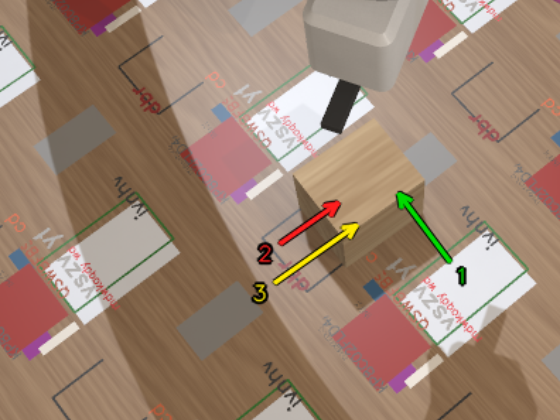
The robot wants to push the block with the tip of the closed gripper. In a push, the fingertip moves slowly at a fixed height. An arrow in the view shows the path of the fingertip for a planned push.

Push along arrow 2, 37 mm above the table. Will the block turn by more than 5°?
No.
